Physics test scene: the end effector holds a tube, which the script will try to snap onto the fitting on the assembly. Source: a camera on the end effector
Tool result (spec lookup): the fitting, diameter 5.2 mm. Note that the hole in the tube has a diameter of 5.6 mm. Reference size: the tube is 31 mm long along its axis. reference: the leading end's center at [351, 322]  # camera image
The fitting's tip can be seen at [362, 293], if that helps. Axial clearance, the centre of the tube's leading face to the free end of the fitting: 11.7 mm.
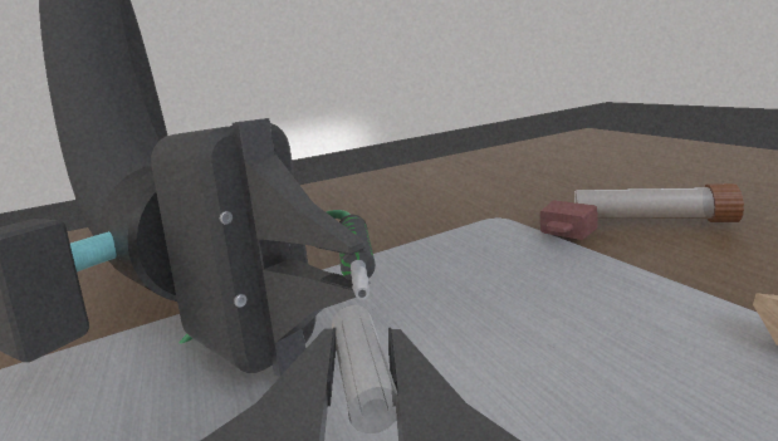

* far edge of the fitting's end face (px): [362, 299]
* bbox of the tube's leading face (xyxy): [331, 304, 371, 340]
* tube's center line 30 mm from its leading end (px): [373, 406]
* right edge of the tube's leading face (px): [371, 318]
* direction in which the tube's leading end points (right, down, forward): [-0.18, -0.21, 0.96]
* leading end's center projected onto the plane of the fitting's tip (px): [349, 299]
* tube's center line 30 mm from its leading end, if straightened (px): [359, 408]
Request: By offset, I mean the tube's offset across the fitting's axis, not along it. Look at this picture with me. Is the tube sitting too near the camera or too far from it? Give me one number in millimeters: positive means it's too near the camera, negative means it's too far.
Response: -1 mm
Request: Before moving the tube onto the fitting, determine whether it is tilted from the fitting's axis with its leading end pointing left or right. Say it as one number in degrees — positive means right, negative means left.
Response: -6
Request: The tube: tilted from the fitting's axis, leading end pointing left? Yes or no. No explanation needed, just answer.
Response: yes
